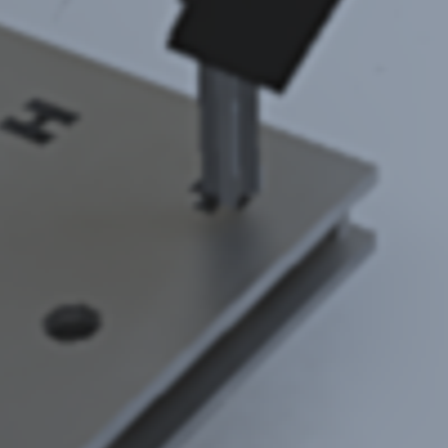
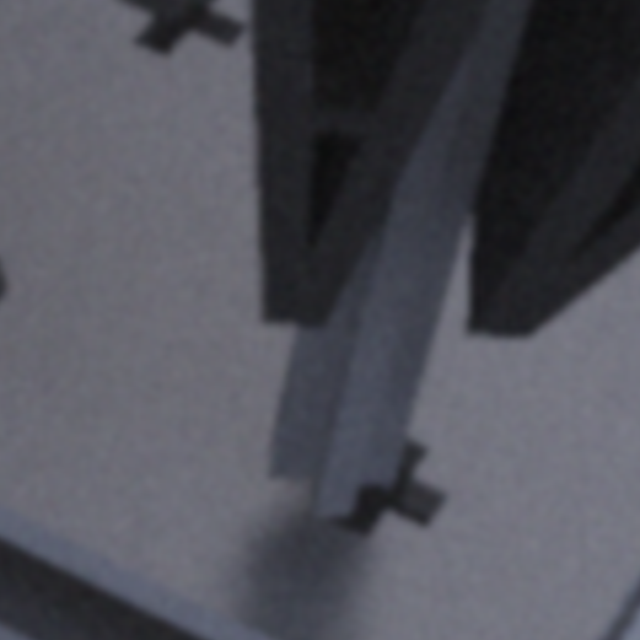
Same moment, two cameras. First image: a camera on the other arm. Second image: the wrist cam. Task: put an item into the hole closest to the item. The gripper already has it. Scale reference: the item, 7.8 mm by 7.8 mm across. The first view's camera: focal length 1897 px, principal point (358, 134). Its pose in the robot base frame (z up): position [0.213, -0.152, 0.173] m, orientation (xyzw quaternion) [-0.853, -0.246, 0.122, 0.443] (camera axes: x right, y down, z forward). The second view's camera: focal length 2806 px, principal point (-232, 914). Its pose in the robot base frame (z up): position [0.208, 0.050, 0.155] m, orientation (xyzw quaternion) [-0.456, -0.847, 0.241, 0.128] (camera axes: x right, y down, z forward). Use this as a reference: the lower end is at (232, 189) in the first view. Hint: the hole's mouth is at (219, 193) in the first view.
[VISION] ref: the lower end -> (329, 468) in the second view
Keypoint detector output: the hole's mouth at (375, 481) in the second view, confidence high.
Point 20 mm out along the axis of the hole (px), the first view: (214, 72)
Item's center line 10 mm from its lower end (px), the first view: (229, 129)
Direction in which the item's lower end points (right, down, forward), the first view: [-0.01, 0.82, 0.58]
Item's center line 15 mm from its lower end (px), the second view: (372, 300)
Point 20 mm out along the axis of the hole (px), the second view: (437, 257)
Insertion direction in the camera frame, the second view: [0.00, 0.53, 0.85]
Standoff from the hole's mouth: 3 mm
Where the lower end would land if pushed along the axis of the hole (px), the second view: (320, 504)
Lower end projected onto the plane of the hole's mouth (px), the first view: (232, 209)

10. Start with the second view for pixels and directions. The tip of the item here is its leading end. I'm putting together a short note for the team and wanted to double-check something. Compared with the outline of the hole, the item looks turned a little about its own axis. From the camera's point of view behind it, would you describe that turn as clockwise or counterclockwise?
Counterclockwise

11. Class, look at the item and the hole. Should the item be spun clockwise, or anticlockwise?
clockwise

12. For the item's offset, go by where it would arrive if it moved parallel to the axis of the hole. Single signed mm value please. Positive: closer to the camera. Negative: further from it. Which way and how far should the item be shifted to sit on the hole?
-3

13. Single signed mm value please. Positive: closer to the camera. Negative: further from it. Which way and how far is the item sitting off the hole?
3

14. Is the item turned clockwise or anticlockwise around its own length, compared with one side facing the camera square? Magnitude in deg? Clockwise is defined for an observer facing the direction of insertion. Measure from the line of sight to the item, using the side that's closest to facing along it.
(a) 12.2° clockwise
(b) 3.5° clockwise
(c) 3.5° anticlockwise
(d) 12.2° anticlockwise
d

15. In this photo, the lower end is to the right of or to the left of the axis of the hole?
Left

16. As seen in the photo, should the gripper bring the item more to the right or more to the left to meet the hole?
It should bring it more to the right.
